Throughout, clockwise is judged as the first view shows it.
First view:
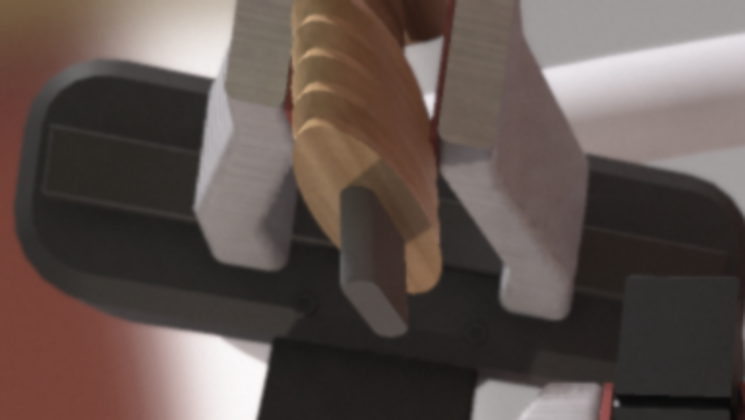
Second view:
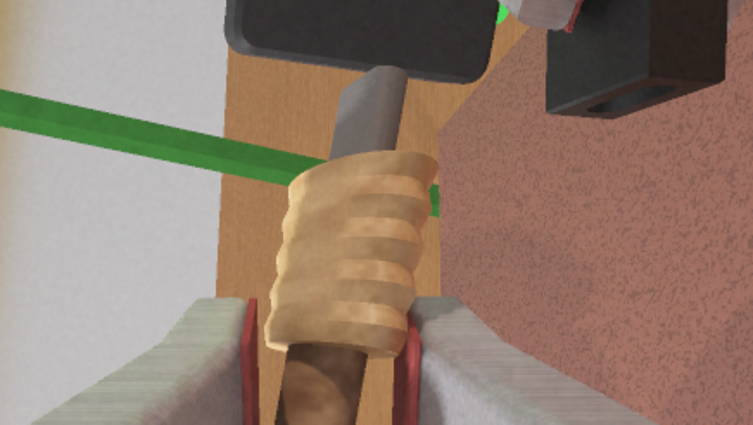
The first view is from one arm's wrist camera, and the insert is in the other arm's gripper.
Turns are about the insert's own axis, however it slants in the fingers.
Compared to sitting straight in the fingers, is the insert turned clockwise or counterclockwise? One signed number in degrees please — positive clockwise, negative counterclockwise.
-20
